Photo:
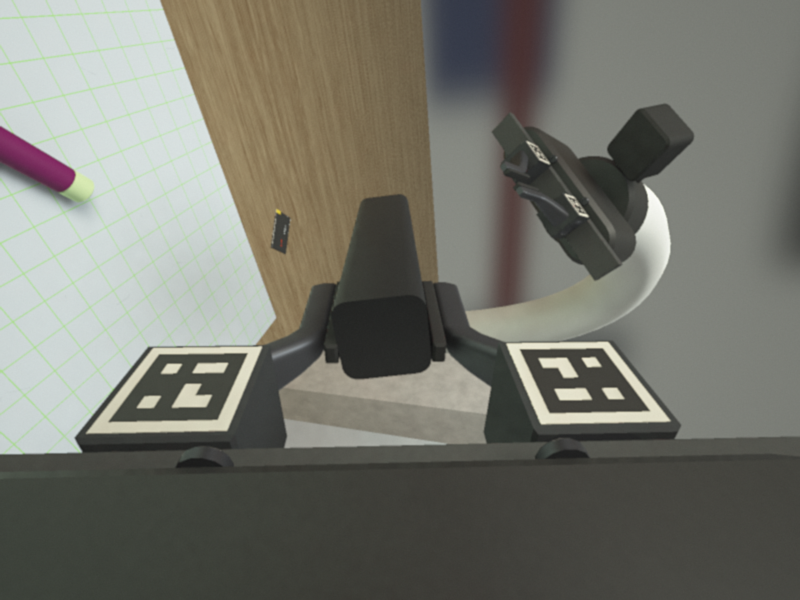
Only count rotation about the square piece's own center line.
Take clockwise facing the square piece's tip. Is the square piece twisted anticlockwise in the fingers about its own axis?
No
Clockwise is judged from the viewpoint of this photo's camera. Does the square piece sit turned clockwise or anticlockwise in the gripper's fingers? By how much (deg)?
Anticlockwise, 7 degrees
